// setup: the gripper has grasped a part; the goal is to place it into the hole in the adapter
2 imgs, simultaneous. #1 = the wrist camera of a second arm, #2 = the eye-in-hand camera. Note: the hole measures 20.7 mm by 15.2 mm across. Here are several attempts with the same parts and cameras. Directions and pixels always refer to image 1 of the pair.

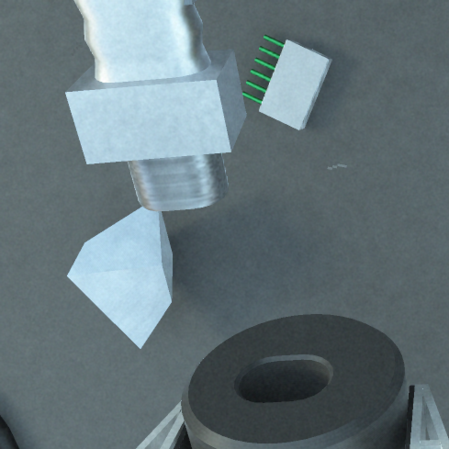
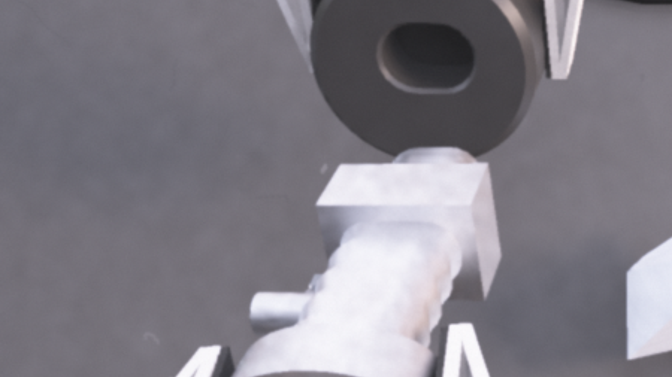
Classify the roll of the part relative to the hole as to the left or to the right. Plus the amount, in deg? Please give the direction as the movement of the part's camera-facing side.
3 degrees right
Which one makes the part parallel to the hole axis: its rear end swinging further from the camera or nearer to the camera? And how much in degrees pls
0 degrees
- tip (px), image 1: [185, 196]
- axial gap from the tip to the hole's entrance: 45.2 mm

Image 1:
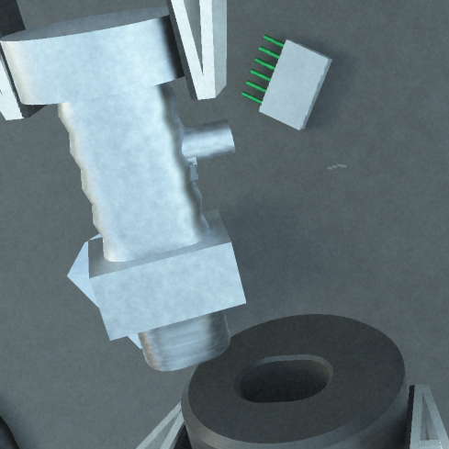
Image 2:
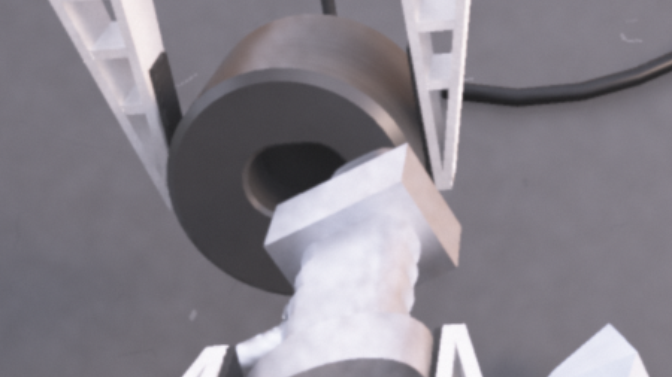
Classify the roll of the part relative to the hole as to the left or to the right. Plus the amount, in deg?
22 degrees right
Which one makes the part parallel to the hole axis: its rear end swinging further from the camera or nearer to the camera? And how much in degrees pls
4 degrees nearer
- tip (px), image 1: [189, 351]
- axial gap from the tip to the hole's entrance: 11.6 mm

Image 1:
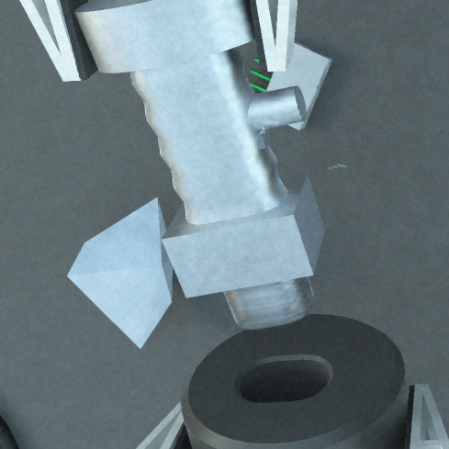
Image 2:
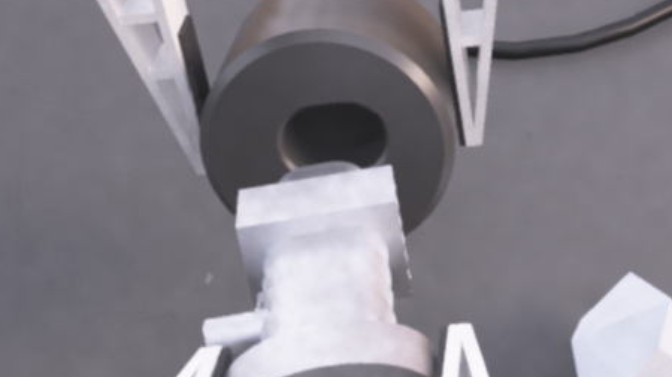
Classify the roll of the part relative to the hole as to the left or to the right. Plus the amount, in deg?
0 degrees
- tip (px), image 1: [276, 311]
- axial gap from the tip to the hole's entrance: 16.4 mm

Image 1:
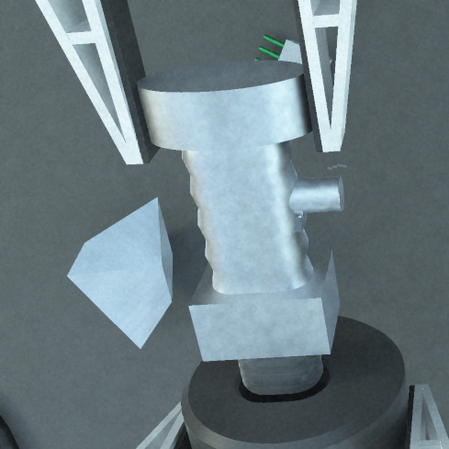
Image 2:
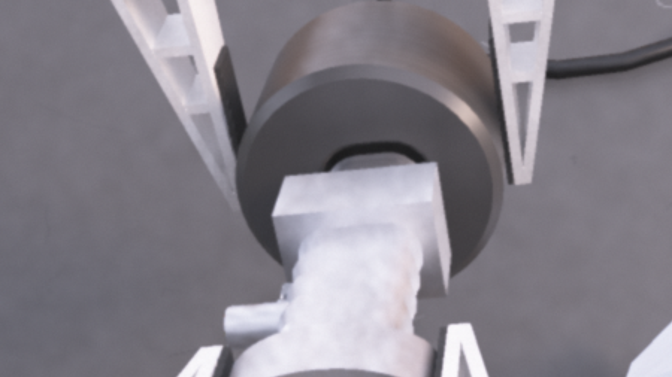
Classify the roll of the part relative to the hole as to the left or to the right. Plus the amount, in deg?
0 degrees
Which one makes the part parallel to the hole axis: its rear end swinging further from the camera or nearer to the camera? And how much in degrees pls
0 degrees
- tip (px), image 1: [283, 377]
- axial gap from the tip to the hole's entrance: 0.2 mm
